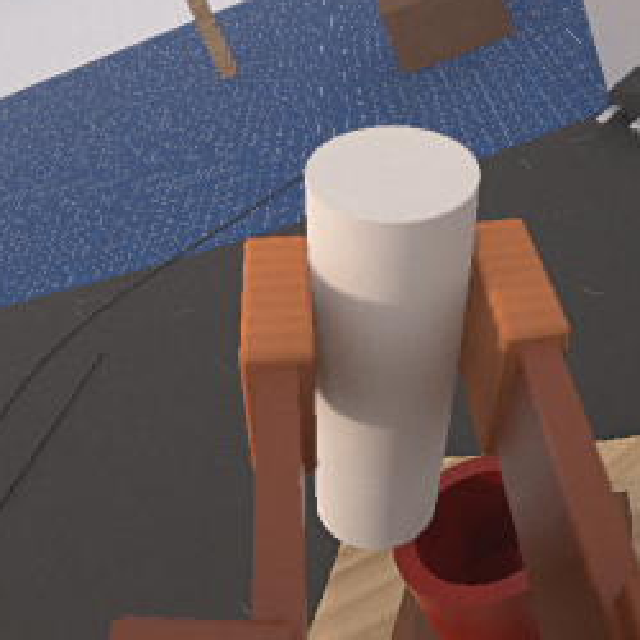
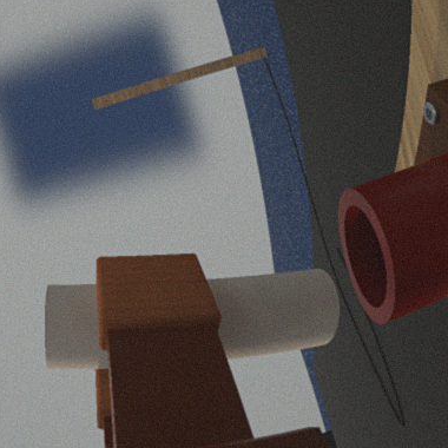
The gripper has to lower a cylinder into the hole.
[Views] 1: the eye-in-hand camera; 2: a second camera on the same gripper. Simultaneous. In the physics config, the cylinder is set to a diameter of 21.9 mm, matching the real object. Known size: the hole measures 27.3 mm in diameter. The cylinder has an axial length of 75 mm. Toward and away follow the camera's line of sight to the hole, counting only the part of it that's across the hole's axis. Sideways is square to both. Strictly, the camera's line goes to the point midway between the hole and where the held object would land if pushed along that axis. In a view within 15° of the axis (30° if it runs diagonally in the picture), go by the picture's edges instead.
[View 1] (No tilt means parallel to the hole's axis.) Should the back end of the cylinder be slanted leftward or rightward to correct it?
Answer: It should be slanted leftward.
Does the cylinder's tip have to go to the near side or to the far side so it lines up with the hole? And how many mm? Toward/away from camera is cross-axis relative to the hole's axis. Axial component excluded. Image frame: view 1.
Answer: Near side, 8.0 mm
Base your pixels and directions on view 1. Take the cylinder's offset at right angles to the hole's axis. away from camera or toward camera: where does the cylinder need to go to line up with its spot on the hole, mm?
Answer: toward camera, 8.0 mm
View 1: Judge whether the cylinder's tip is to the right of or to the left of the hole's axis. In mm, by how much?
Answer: Left, 15.7 mm
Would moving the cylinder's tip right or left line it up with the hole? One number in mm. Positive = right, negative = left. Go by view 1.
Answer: 15.7
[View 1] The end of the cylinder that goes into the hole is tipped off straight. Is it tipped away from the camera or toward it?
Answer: away
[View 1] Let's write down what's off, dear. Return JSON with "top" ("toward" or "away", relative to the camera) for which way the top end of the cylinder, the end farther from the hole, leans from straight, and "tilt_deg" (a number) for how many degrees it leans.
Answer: {"top": "toward", "tilt_deg": 11}
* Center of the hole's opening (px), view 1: (483,525)
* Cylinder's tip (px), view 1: (376,500)
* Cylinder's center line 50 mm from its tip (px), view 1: (387,315)
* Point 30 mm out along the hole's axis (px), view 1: (443,431)
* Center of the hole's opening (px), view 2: (364,256)
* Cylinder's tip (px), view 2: (318,307)
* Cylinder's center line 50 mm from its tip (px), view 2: (147,324)
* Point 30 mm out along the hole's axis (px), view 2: (256,291)
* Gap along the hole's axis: 12.1 mm
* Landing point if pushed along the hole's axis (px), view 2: (356,294)
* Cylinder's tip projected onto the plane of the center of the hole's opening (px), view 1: (395,533)
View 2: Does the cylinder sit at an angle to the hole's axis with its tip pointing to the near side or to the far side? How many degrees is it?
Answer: Far side, 19 deg
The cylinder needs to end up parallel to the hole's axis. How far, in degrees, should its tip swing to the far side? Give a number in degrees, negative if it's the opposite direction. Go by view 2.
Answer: -19
